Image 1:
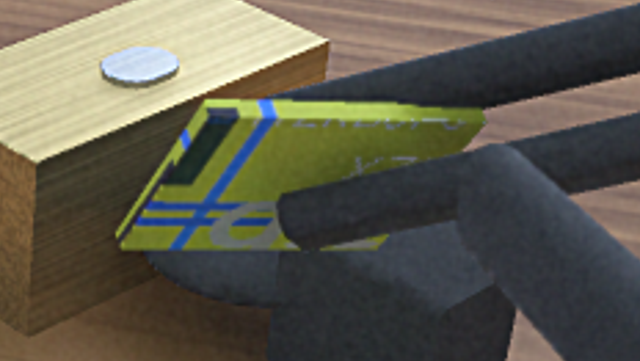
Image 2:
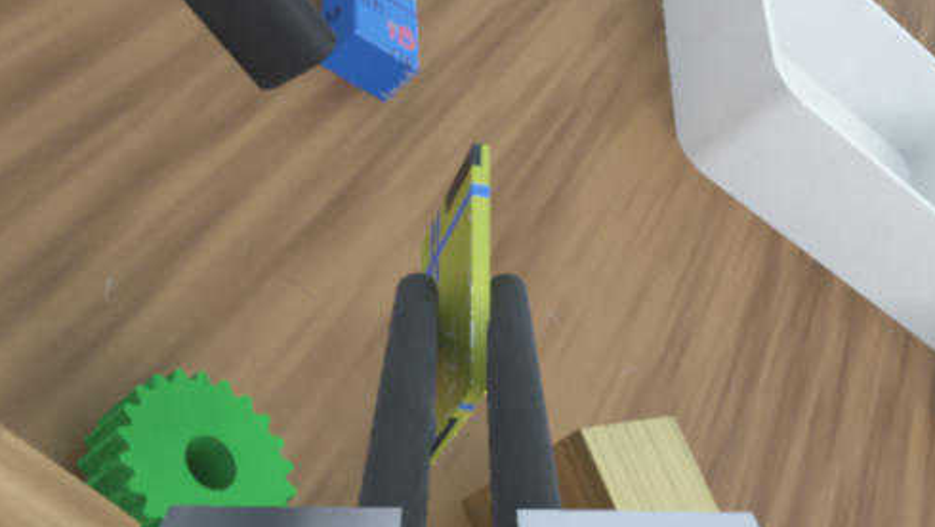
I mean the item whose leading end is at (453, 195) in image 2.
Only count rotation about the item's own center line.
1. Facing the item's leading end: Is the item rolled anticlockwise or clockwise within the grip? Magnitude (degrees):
16 deg anticlockwise

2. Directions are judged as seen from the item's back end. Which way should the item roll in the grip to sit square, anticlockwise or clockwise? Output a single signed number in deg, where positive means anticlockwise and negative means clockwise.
+16

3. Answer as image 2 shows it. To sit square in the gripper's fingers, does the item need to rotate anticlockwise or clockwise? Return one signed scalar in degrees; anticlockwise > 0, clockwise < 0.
+16

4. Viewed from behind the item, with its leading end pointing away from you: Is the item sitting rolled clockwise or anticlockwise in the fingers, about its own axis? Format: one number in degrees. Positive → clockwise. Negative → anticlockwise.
+16
